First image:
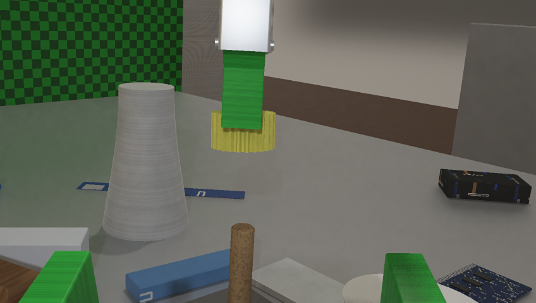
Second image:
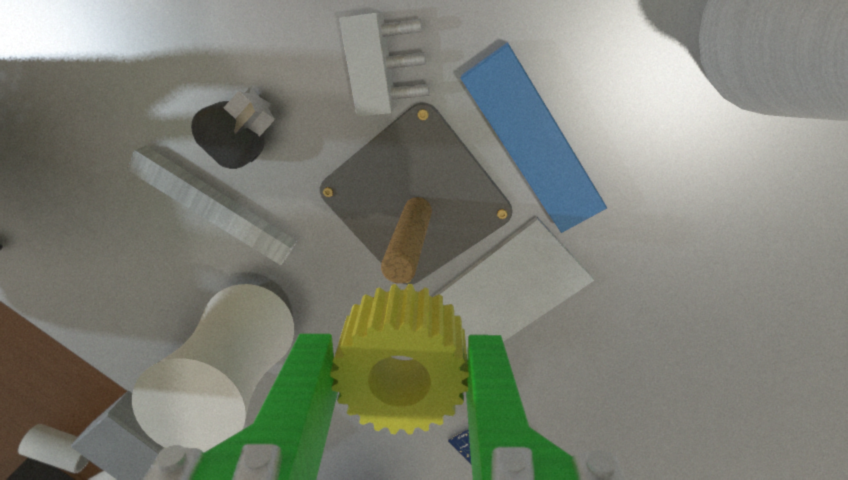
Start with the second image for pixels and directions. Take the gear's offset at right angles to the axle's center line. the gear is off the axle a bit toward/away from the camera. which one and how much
toward, 4.5 mm
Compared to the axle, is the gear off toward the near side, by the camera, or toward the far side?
Toward the near side, 4.5 mm.
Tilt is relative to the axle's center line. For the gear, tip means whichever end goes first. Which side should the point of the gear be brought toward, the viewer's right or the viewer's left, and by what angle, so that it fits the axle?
The viewer's right, 5°
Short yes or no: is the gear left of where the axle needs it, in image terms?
No
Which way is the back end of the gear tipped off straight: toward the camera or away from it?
The back end is tipped toward the camera.
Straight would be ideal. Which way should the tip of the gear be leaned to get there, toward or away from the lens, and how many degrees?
Toward the lens, 3°
